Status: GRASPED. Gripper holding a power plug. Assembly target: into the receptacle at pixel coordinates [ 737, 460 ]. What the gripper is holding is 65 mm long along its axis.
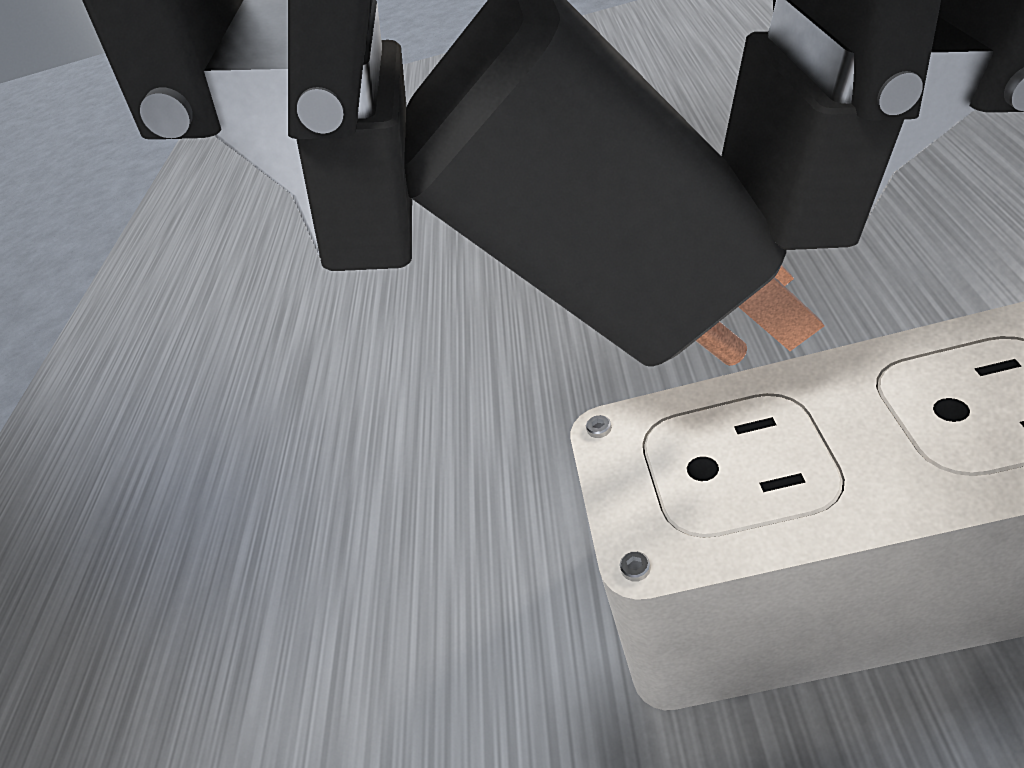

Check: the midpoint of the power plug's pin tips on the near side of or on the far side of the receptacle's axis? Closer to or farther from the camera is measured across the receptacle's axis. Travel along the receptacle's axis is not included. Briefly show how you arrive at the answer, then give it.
Tip at (765, 332), receptacle at (737, 460)
Gap along the axis ≈ 15.5 mm
Pushed straight in, it lands at (766, 397)
Its miss has a component of 62.4 px to the far side
Scale that way ≈ 4.4 px/mm
Offset = 62.4 / 4.4 = 14.2 mm
=> Far side
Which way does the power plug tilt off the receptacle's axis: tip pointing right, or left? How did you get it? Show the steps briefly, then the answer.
Tip at (765, 332)
50 mm back along its center line: (544, 143)
If it were straight, that would be at (761, 15)
The difference has a component of 222.6 px left
At about 8.23 px/mm, that's 222.6 / 8.23 = 27.0 mm
Its rear end leans asin(27.0 / 50) = 33° that way, so its tip points right
=> Right
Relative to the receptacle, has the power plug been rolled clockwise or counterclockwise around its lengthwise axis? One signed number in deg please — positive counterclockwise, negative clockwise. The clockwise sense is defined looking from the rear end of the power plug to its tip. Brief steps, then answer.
Across its tip, its midline runs from (725, 362) to (807, 300)
Matched to the receptacle, that would run from (725, 363) to (807, 299)
So it's rolled about 0°
=> 0
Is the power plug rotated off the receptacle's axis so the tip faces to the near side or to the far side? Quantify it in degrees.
Far side, 10°
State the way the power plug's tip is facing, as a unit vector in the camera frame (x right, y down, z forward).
[0.74, 0.46, 0.50]
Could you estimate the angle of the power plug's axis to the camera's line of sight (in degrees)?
48°
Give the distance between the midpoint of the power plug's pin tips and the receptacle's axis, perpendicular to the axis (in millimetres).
15.0 mm
